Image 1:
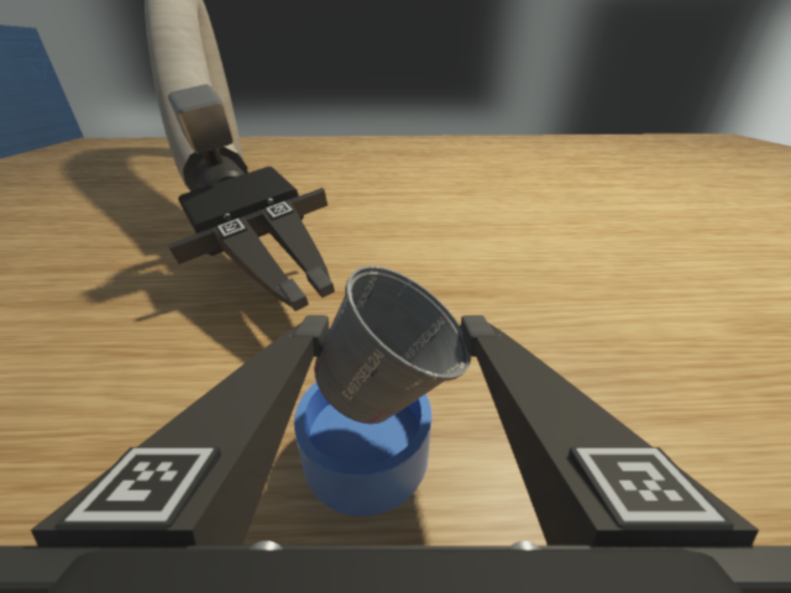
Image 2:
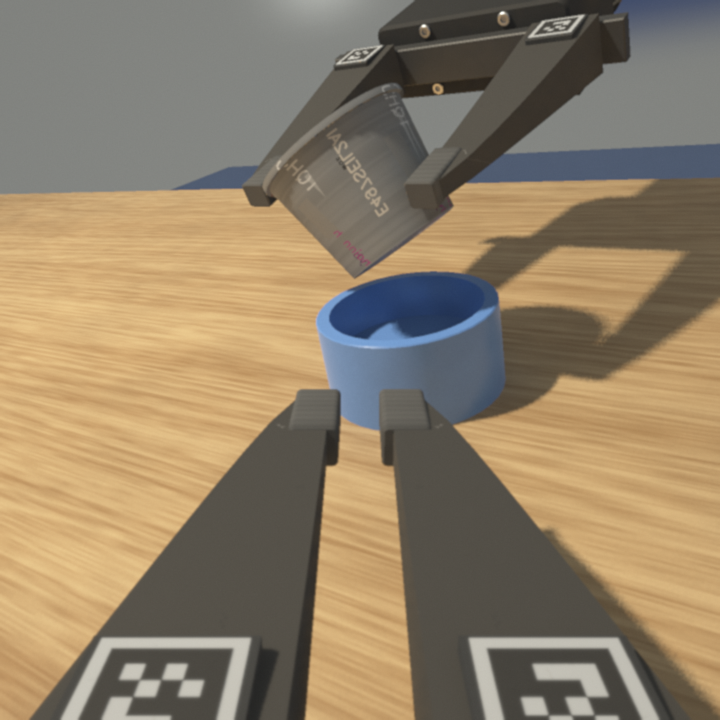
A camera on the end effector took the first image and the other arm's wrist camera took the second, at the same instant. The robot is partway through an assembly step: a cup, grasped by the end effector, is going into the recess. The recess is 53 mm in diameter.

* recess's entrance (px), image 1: [363, 410]
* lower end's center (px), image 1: [357, 381]
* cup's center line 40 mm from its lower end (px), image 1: [412, 316]
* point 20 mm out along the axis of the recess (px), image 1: [361, 379]
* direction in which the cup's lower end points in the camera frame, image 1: [-0.55, 0.69, 0.47]
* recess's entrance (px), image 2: [405, 304]
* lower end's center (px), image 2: [403, 243]
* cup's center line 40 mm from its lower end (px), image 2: [331, 141]
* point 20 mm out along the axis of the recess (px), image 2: [397, 248]
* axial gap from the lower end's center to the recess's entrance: 21.2 mm
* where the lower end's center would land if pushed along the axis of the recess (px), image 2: [412, 302]
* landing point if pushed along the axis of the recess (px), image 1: [360, 414]
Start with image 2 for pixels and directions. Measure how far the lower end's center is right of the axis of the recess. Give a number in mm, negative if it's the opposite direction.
2.2
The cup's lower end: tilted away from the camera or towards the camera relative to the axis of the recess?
towards
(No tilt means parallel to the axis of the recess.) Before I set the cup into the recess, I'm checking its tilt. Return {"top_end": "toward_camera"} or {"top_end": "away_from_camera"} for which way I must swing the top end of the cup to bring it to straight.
{"top_end": "toward_camera"}
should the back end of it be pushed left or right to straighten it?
right
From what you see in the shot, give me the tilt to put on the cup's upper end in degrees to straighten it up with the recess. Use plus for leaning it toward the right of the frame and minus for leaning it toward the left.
27°
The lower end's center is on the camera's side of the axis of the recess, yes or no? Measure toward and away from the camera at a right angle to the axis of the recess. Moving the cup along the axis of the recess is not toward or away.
no
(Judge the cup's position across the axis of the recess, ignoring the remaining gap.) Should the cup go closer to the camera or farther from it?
Closer
